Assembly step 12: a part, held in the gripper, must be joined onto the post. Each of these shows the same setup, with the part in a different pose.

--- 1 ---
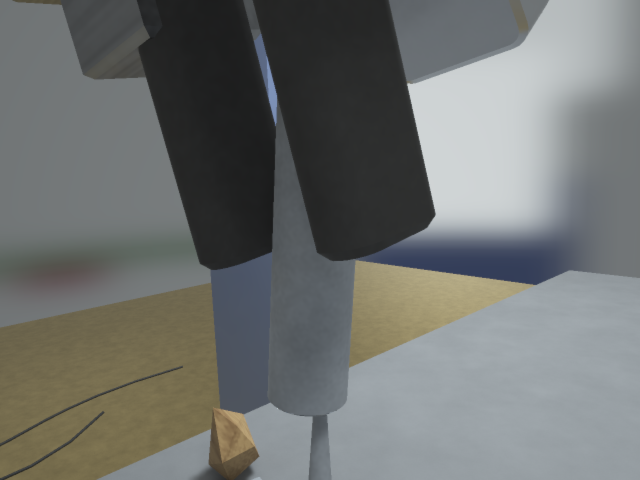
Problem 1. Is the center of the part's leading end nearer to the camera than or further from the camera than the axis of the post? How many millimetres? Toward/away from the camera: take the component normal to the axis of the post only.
2.0 mm nearer
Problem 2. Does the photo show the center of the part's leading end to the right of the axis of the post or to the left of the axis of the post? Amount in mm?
1.8 mm left
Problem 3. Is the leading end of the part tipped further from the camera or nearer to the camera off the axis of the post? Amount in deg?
17 deg further
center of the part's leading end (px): x=307, y=396
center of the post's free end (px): x=320, y=415
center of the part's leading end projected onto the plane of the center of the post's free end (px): x=307, y=418
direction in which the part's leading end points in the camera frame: [-0.05, 0.98, 0.17]
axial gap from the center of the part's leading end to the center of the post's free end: 2.9 mm

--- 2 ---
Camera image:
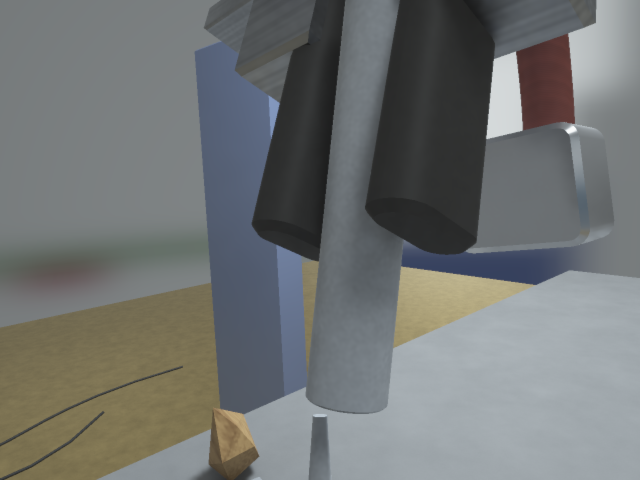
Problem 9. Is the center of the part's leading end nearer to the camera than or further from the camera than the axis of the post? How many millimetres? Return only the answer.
4.4 mm nearer
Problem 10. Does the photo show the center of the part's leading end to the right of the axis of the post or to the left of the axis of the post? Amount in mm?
3.6 mm right
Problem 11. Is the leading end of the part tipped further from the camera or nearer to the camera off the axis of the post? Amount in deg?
5 deg further
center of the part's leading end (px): x=346, y=401
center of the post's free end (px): x=320, y=415
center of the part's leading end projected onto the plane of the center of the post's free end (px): x=346, y=423
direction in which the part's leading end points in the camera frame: [-0.10, 0.99, -0.03]
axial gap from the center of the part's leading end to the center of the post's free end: 2.9 mm

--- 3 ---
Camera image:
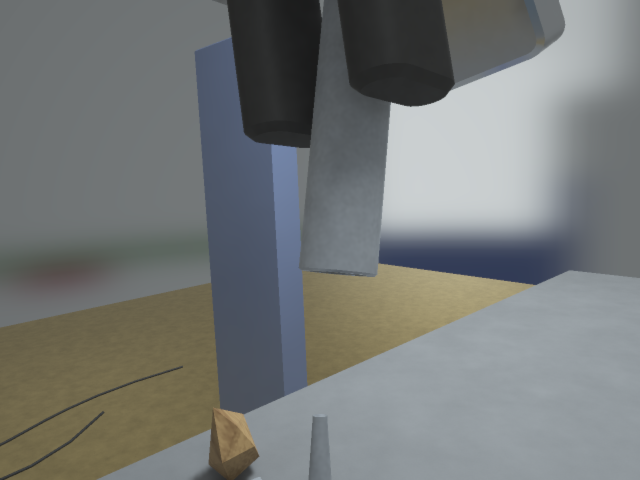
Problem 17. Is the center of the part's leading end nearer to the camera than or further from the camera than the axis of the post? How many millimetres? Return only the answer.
3.3 mm nearer
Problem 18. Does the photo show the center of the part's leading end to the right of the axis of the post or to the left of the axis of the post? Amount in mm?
2.5 mm right
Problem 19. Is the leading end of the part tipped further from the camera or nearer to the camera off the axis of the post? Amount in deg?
1 deg further
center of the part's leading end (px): x=337, y=273
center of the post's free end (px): x=320, y=415
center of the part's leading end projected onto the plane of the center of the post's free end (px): x=338, y=421
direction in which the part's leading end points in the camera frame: [-0.09, 0.99, -0.09]
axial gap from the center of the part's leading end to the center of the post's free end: 19.9 mm

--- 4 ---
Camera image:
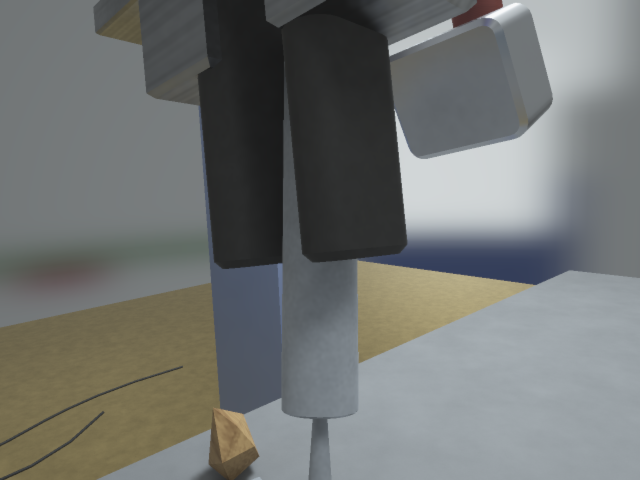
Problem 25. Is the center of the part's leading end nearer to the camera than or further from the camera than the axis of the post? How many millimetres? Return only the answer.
0.0 mm
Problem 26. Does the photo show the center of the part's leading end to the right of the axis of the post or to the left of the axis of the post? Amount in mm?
0.0 mm
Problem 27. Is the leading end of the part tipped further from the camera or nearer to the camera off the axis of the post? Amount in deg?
0 deg
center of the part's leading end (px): x=320, y=410
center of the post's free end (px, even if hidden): x=320, y=415
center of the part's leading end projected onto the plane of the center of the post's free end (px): x=320, y=415
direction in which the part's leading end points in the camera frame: [0.00, 0.99, -0.12]
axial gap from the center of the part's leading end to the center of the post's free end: 0.7 mm

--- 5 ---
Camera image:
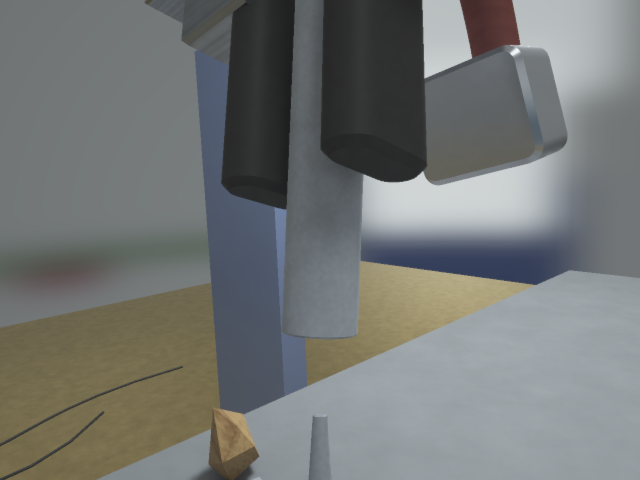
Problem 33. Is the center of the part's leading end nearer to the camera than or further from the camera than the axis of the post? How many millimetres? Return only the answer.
0.0 mm
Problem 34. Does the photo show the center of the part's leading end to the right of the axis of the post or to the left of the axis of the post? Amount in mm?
0.1 mm left
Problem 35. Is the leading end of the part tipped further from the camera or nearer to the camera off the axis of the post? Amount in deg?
5 deg further
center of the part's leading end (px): x=319, y=333
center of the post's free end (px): x=320, y=415
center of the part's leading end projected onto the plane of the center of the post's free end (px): x=319, y=415
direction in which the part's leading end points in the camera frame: [-0.04, 1.00, -0.03]
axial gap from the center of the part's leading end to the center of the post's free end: 11.5 mm
